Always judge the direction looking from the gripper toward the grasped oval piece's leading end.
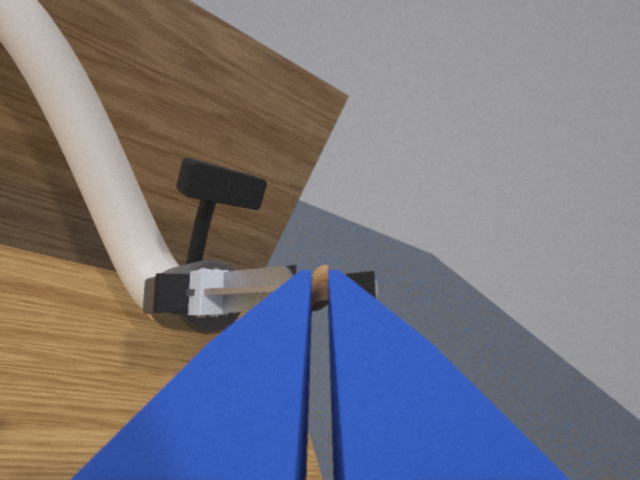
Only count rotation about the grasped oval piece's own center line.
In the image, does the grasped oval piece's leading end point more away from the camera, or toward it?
Away

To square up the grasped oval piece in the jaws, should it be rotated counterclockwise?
No
